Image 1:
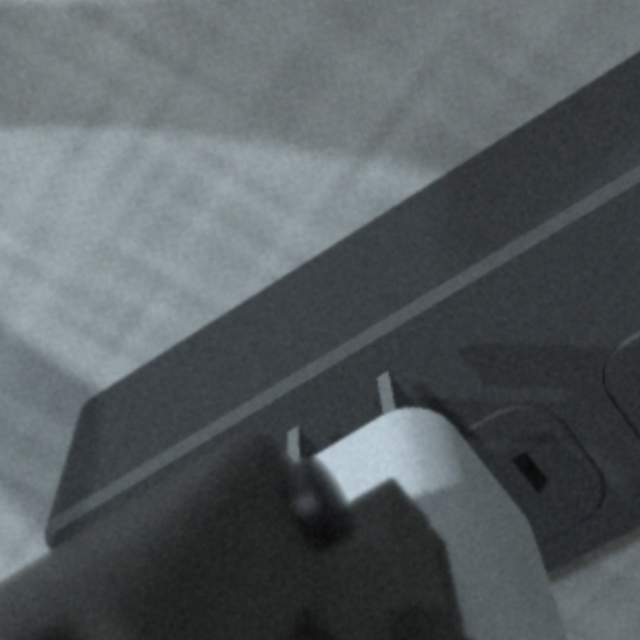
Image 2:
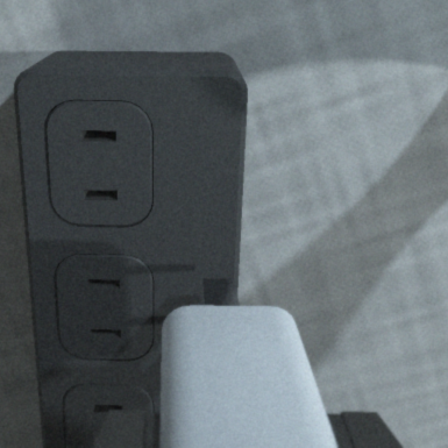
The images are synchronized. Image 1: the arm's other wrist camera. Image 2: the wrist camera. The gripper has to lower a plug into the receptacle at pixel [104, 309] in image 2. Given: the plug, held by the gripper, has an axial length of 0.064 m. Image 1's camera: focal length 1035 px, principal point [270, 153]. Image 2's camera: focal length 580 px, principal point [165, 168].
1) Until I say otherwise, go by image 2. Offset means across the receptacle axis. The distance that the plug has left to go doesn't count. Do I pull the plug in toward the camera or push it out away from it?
Push it out away from the camera, 7 mm.

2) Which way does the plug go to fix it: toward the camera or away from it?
Away from the camera, 7 mm.

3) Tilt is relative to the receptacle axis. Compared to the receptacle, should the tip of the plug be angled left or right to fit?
Right.

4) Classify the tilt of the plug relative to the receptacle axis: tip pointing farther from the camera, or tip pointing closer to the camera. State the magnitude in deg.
Closer, 2 degrees

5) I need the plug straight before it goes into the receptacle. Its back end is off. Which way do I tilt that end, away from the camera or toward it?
Toward the camera.
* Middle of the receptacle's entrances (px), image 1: [489, 496]
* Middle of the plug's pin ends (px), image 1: [352, 418]
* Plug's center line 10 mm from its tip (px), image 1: [358, 473]
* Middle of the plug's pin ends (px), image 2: [217, 307]
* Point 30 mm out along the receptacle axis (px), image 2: [81, 405]
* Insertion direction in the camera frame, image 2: [0.03, -0.32, 0.95]
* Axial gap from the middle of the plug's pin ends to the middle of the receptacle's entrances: 6 mm
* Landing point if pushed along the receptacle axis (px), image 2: [216, 291]
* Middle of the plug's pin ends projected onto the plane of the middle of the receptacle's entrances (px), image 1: [349, 386]
